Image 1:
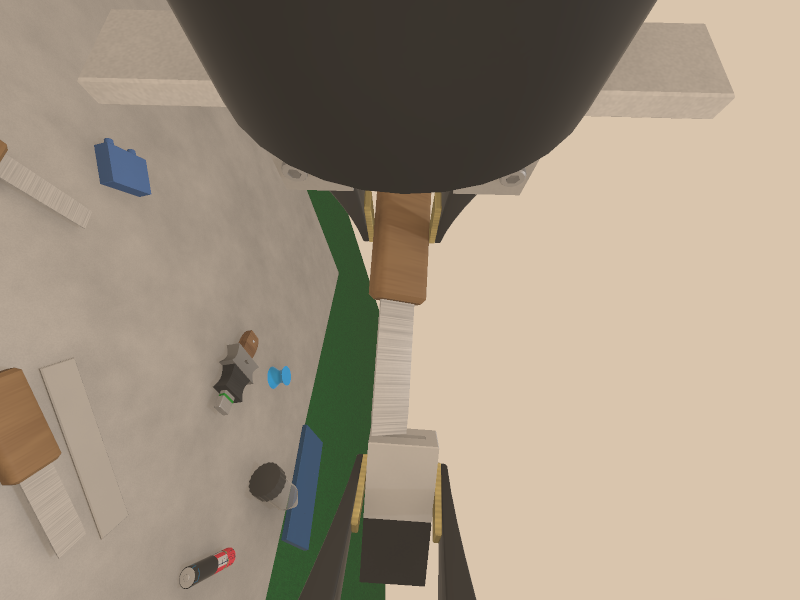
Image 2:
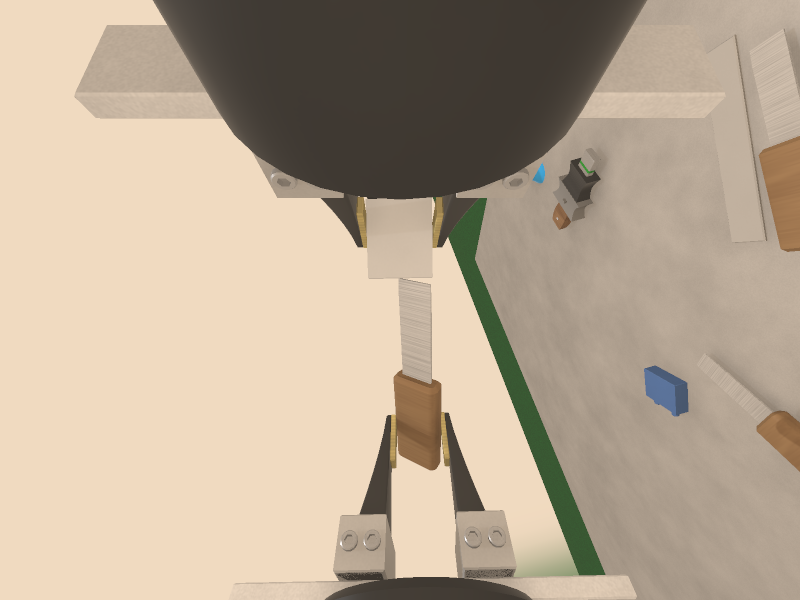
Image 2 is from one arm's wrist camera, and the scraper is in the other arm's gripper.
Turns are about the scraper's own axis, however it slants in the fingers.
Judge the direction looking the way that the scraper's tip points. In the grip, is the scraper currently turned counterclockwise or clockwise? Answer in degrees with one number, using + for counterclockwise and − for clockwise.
30.9
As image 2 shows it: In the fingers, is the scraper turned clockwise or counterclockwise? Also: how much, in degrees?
30.9° clockwise
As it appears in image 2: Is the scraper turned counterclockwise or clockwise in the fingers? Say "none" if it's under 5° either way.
clockwise
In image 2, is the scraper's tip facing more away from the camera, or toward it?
toward
